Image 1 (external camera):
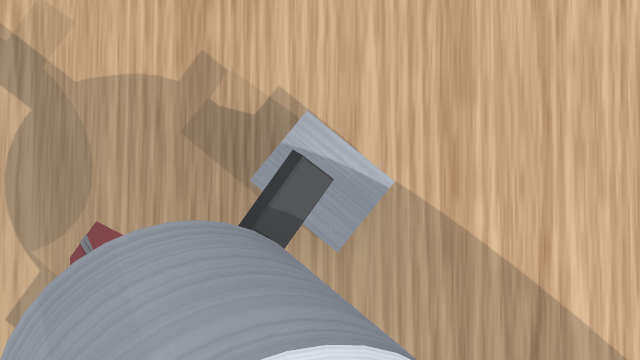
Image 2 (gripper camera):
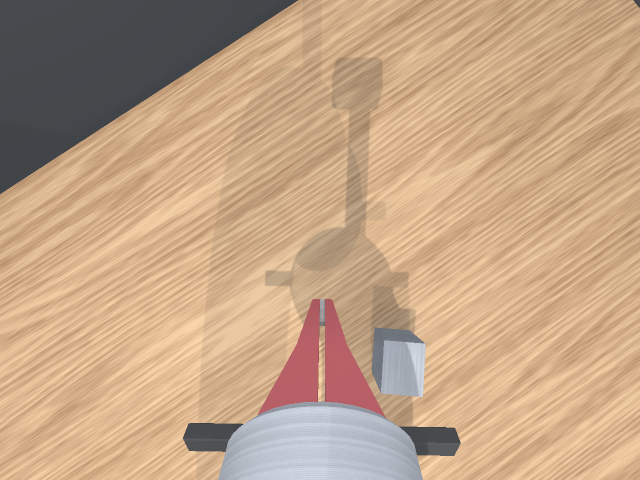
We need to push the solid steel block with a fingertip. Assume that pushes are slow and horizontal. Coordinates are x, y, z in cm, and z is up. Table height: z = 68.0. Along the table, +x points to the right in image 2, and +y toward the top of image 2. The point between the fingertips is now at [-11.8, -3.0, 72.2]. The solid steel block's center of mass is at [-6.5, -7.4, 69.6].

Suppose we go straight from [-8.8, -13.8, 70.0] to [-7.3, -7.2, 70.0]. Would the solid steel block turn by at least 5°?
Yes
